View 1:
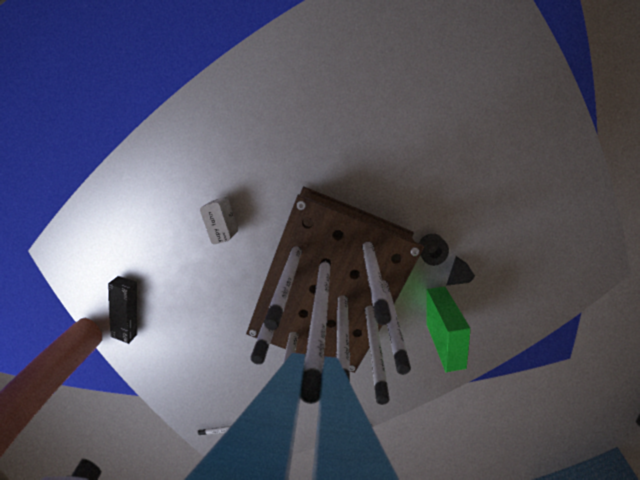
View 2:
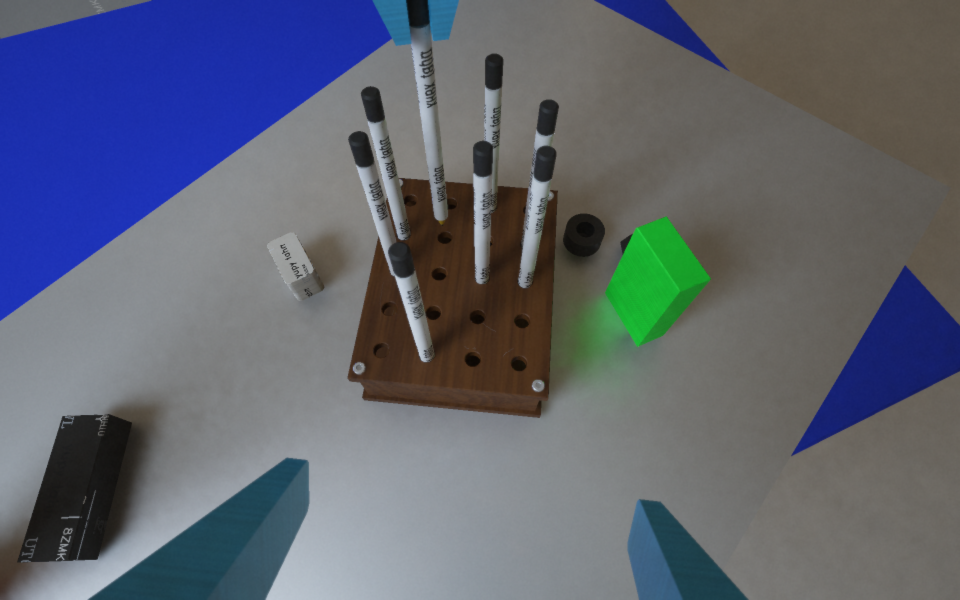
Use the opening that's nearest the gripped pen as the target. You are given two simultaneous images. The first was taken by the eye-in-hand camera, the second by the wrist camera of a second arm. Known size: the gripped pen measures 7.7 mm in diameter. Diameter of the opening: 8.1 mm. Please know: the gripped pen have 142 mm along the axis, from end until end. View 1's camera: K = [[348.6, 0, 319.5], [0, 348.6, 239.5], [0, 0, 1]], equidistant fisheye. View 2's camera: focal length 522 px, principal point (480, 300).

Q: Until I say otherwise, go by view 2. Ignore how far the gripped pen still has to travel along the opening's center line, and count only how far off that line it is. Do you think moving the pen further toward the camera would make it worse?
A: No
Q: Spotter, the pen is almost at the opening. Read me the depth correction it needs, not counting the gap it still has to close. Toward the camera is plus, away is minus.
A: +4 mm
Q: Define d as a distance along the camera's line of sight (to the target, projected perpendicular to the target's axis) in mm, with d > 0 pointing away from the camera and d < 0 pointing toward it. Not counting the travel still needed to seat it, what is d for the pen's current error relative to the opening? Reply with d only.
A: 4
